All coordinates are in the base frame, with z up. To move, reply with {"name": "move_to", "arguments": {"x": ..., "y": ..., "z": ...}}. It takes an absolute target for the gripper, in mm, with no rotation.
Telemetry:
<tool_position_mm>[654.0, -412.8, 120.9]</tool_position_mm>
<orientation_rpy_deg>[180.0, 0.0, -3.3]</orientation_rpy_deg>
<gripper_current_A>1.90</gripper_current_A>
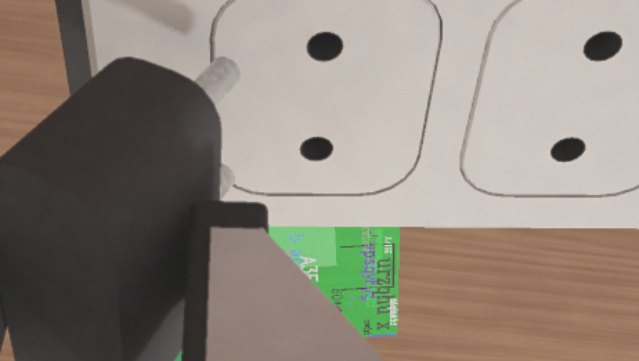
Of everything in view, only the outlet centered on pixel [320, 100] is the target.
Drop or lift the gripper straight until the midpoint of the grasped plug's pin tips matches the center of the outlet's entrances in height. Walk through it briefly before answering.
Now at [654.0, -412.8, 120.9]
Move by [0.0, 0.0, -4.6]
x: 654.0 + 0.0 = 654.0
y: -412.8 + 0.0 = -412.8
z: 120.9 - 4.6 = 116.3
Answer: {"name": "move_to", "arguments": {"x": 654.0, "y": -412.8, "z": 116.3}}
